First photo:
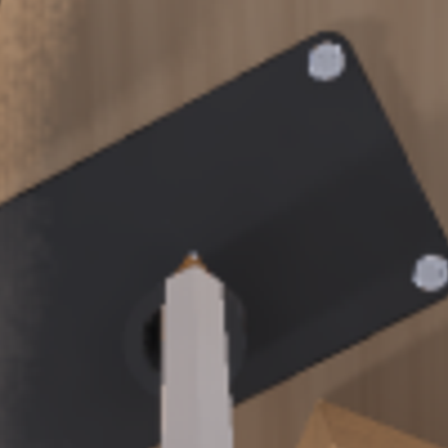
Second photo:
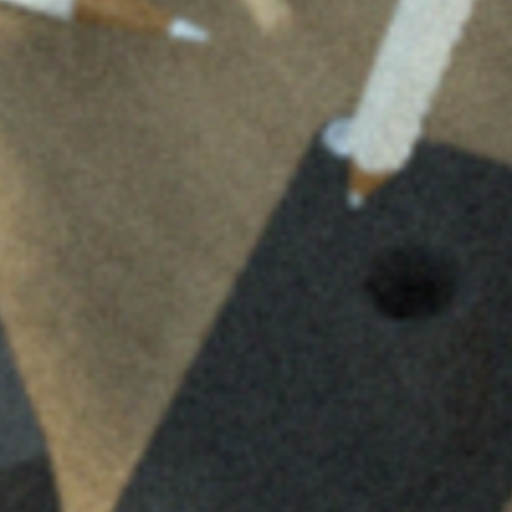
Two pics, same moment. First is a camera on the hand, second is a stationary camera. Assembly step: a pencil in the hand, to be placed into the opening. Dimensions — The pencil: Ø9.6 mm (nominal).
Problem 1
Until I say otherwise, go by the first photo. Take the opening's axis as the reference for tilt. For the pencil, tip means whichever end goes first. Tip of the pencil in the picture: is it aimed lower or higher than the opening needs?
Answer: higher
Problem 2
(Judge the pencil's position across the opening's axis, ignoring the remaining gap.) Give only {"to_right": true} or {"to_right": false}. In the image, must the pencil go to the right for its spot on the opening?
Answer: {"to_right": false}
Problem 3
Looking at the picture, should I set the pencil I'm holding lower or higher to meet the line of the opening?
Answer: lower
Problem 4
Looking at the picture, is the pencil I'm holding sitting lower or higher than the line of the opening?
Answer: higher
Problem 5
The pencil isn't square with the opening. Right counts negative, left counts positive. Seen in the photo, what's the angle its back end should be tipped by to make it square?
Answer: 2°
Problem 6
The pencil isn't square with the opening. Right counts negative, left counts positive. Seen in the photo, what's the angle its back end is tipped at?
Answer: -2°
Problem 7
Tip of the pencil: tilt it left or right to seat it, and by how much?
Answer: Right by 2°
